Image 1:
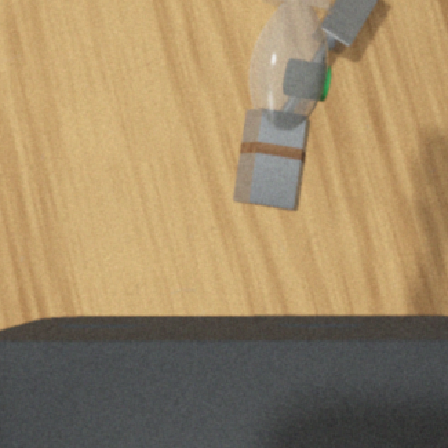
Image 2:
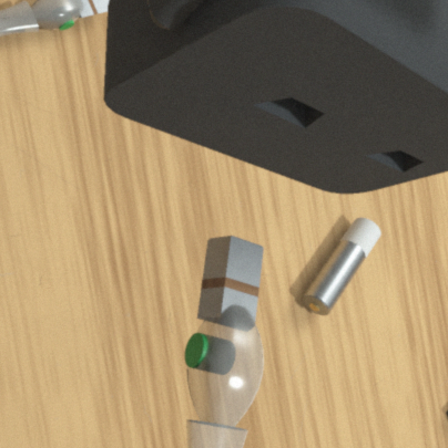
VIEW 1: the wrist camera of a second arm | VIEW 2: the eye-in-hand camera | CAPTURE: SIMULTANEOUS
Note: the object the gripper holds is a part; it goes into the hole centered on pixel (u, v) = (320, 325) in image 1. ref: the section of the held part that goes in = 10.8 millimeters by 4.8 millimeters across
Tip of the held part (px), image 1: (268, 206)
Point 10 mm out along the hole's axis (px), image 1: (320, 250)
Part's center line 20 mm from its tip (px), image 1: (286, 83)
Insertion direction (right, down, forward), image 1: [0.00, 0.99, -0.14]
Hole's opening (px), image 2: (294, 111)
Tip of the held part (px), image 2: (240, 243)
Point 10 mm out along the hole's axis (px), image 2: (293, 171)
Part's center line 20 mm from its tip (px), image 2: (226, 351)
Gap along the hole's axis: 17.1 mm
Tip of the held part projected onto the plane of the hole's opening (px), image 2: (241, 153)
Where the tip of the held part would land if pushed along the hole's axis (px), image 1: (268, 316)

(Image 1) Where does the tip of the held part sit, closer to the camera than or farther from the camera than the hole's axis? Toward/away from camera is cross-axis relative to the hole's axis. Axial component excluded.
Farther

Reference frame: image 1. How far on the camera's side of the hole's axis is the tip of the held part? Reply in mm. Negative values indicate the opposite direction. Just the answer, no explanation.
-18.5

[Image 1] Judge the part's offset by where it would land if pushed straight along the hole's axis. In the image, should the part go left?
No

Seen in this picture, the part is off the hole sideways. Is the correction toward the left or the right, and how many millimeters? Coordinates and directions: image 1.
Toward the right, 7.6 mm

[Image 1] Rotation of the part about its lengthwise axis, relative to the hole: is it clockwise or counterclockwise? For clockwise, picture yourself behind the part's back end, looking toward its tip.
Counterclockwise

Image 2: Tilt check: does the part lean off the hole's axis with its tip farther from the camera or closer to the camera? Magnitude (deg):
6° farther

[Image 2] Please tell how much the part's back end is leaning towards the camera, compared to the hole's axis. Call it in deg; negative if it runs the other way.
6
